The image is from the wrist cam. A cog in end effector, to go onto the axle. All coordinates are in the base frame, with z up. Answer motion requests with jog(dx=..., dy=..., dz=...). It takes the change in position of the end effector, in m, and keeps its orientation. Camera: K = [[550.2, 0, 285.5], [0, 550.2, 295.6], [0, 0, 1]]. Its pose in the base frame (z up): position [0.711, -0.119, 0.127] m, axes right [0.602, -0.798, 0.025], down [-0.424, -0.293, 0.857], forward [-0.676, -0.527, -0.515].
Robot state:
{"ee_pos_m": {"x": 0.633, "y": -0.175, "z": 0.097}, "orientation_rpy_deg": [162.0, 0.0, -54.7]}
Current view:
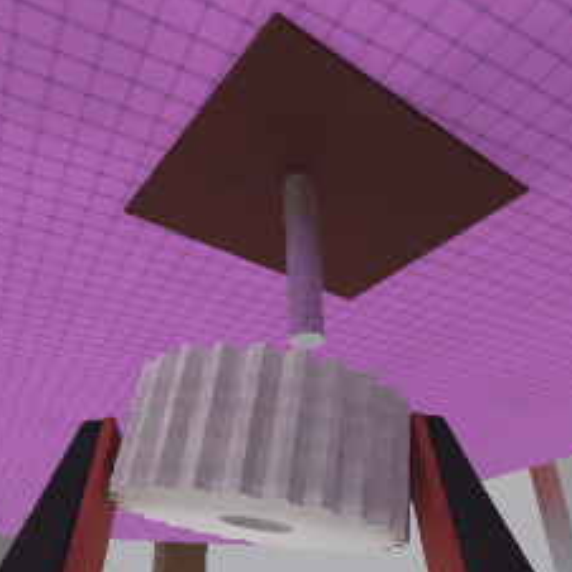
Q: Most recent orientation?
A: [162.0, 0.0, -54.7]
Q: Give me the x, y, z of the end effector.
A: {"x": 0.633, "y": -0.175, "z": 0.097}
